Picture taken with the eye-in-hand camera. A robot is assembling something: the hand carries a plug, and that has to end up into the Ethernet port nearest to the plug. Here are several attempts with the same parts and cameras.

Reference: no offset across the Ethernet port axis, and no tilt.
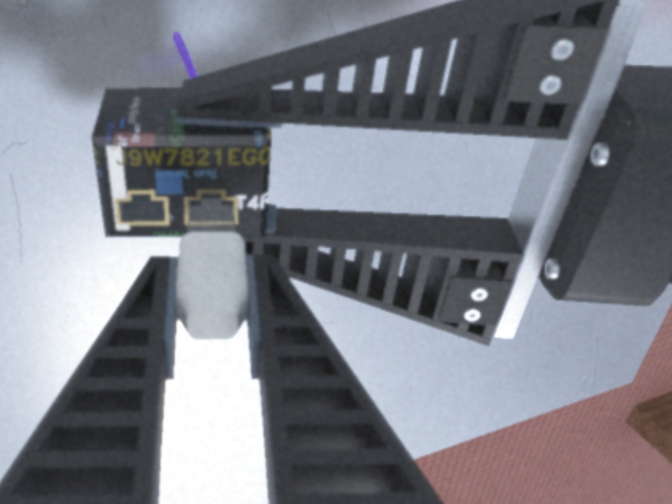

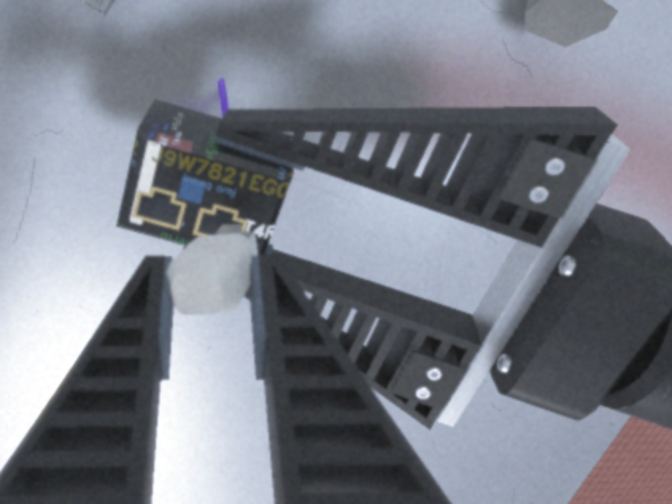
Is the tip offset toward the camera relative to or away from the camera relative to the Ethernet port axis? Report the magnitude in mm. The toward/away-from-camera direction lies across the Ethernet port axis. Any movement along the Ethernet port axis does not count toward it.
toward, 2.3 mm

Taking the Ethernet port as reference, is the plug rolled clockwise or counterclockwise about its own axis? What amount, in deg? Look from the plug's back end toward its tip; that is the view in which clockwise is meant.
counterclockwise, 25°

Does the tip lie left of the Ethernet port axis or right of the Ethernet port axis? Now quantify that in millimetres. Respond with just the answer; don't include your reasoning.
right, 4.6 mm

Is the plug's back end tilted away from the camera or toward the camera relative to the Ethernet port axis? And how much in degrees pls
toward, 13°
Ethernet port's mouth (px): (220, 227)
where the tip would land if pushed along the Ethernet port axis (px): (237, 222)
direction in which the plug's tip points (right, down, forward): [0.23, -0.24, 0.94]

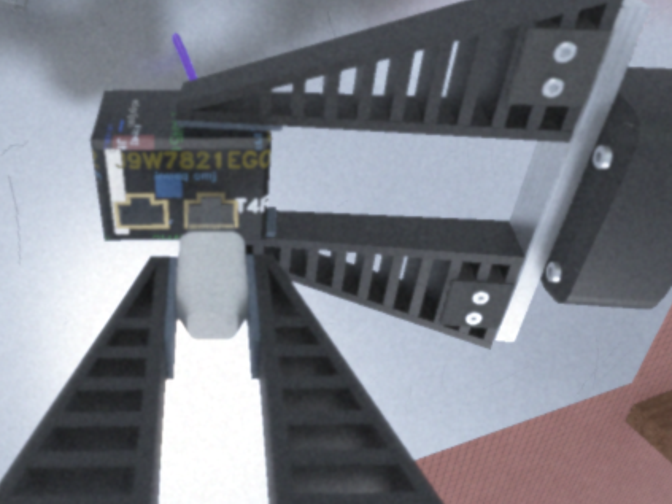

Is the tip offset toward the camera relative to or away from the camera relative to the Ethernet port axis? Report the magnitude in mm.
toward, 0.1 mm

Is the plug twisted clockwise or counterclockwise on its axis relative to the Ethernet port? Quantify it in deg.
0°

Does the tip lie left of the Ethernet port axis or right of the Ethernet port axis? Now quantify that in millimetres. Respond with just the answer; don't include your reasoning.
0.0 mm

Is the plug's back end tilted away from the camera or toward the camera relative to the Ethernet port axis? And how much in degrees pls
0°
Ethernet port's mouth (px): (211, 214)
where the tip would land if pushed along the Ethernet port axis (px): (211, 214)
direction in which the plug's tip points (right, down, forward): [-0.01, -0.61, 0.79]

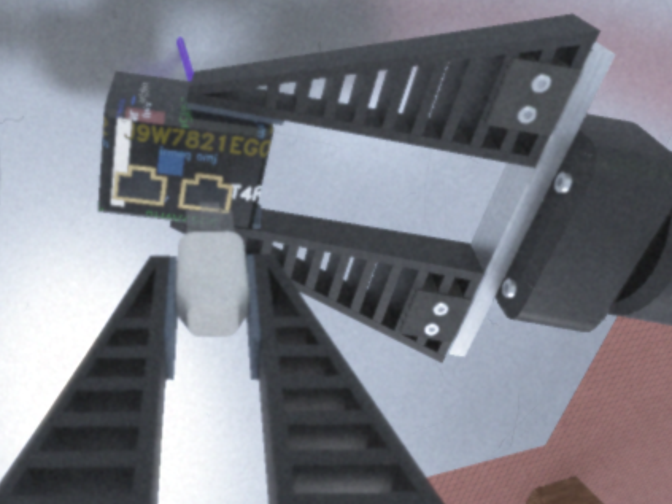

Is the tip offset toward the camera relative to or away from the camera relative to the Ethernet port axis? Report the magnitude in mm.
away, 1.4 mm

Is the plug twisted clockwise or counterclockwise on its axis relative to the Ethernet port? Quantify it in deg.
counterclockwise, 9°

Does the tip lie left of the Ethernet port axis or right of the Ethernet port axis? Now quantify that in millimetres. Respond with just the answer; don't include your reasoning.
right, 0.8 mm

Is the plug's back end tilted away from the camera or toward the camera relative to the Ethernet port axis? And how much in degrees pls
0°
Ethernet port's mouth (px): (205, 196)
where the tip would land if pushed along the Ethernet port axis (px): (209, 200)
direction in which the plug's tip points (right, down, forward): [-0.02, -0.54, 0.84]

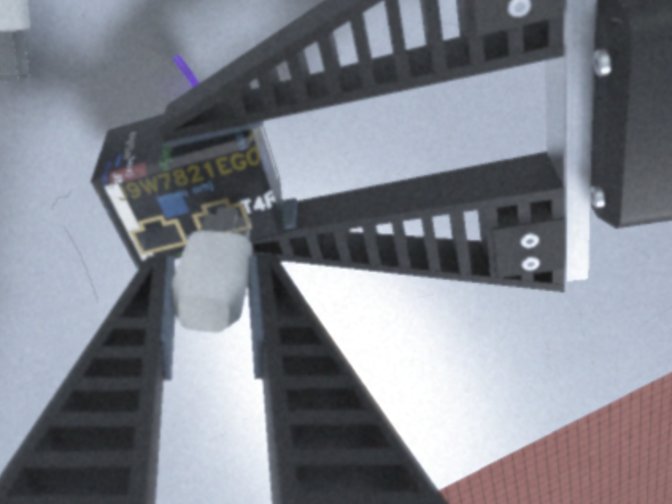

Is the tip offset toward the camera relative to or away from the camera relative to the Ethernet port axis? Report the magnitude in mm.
toward, 0.4 mm

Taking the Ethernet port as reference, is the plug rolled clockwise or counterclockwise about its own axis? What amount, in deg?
clockwise, 19°

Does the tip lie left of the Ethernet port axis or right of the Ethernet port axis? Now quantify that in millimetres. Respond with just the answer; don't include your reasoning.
right, 1.4 mm

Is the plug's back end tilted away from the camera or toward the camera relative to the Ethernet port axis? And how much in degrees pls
toward, 9°
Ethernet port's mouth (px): (222, 221)
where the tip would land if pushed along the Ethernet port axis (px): (227, 220)
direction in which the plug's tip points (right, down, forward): [0.14, -0.47, 0.87]
